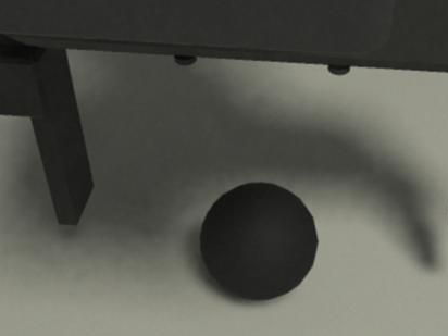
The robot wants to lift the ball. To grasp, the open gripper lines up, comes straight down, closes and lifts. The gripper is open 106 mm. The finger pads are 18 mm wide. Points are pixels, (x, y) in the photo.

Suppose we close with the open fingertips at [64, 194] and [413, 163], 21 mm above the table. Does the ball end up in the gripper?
No
